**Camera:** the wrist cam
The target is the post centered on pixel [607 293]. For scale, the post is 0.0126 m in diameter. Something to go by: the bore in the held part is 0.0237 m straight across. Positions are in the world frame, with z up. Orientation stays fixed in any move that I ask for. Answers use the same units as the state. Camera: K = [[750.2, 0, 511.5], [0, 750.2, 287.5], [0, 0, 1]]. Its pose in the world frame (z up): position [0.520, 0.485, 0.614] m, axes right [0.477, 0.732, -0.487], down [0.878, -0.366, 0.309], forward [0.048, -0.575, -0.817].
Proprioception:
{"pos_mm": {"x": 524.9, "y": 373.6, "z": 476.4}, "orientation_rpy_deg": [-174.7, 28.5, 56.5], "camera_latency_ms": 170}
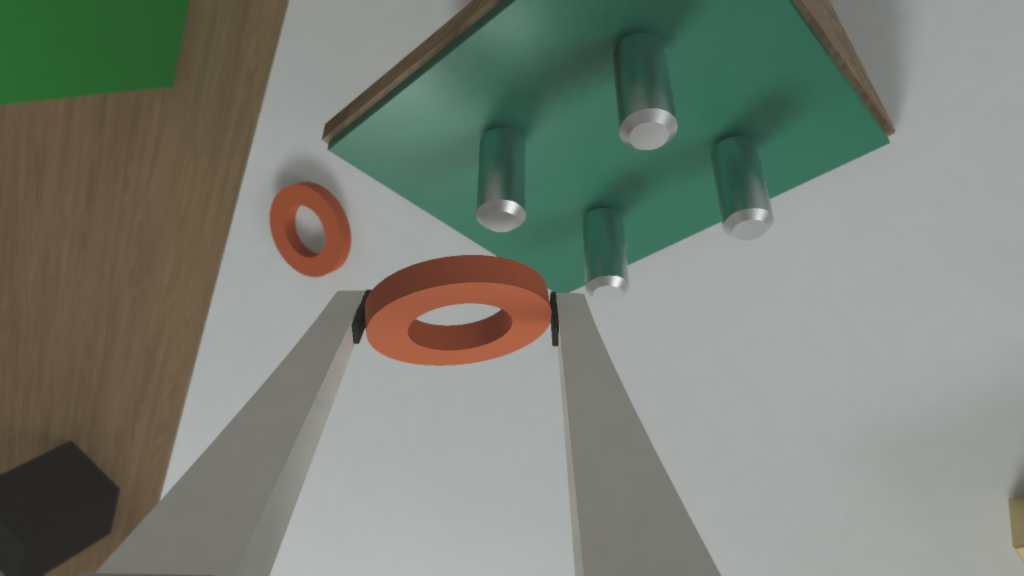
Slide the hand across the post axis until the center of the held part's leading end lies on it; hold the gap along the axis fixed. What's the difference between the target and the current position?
{"x": 38.0, "y": 4.7, "z": -37.3}
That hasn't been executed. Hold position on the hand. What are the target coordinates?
{"x": 524.9, "y": 373.6, "z": 476.4}
